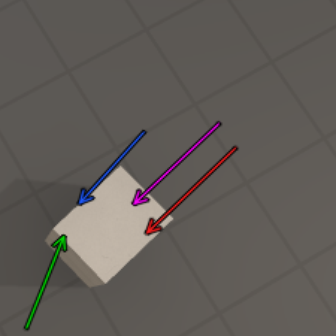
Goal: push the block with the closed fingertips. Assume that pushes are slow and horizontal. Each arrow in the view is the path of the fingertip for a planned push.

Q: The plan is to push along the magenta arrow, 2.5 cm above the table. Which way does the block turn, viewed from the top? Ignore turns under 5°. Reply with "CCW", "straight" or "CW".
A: straight
